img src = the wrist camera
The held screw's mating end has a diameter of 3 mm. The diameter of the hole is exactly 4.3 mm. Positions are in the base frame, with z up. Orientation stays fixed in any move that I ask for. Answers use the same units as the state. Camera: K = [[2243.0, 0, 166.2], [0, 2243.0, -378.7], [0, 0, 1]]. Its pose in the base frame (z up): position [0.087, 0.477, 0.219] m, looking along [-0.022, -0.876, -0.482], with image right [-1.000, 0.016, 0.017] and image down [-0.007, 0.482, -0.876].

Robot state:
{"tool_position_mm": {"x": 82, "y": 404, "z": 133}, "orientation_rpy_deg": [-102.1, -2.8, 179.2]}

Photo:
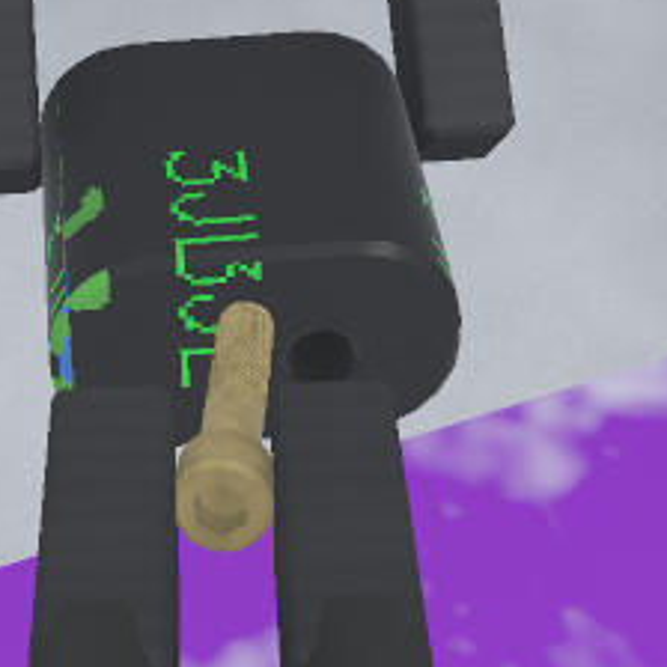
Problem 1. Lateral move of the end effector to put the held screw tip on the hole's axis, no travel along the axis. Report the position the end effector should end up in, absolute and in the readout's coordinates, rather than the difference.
{"x": 76, "y": 404, "z": 123}
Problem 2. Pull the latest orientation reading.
[-102.1, -2.8, 179.2]
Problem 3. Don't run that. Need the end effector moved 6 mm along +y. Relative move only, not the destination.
{"x": 0, "y": 6, "z": 0}
